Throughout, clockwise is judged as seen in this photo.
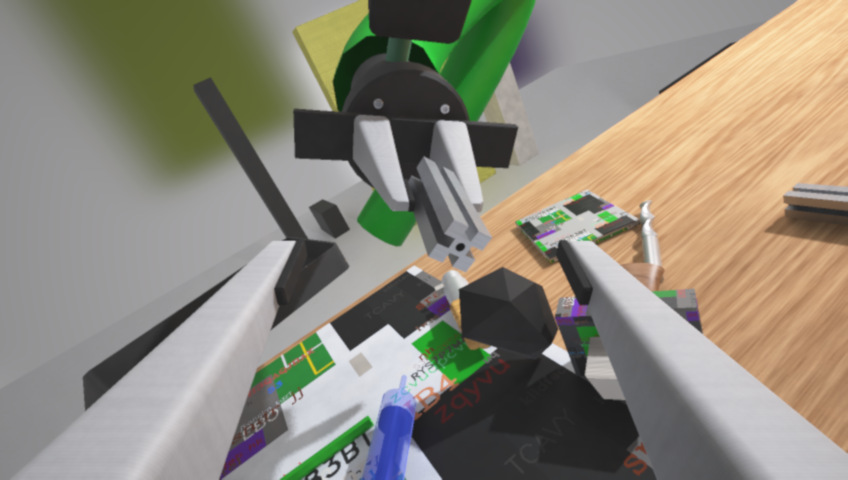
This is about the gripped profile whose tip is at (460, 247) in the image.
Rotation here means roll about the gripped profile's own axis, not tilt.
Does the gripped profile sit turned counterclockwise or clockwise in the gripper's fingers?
Clockwise
